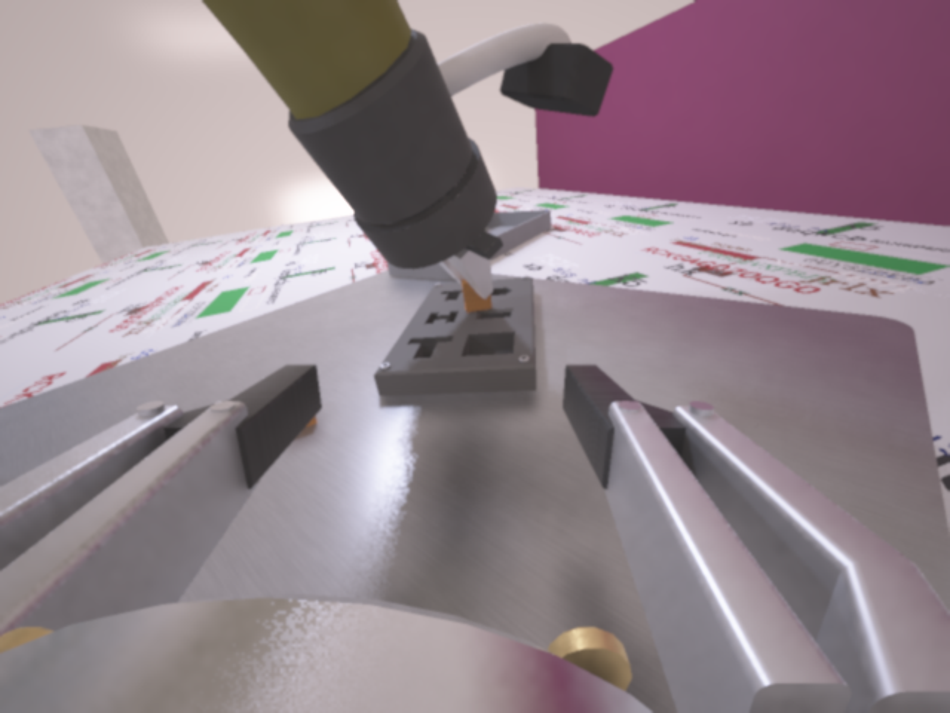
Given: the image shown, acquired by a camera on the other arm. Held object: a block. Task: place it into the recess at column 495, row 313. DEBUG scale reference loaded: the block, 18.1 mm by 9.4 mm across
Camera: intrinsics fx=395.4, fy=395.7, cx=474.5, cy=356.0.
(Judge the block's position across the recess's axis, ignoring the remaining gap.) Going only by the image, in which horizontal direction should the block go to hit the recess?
Rightward

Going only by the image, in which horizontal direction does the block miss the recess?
Leftward

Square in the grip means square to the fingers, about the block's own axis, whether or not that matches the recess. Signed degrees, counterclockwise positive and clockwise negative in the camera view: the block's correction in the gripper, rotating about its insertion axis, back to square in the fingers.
31°

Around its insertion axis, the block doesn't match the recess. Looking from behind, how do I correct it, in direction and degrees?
Clockwise by 14°

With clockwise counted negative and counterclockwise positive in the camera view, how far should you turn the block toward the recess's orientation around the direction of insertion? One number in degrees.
-14°

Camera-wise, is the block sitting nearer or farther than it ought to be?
farther

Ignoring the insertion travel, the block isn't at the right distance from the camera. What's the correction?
Bring it closer to the camera.

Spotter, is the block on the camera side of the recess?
No
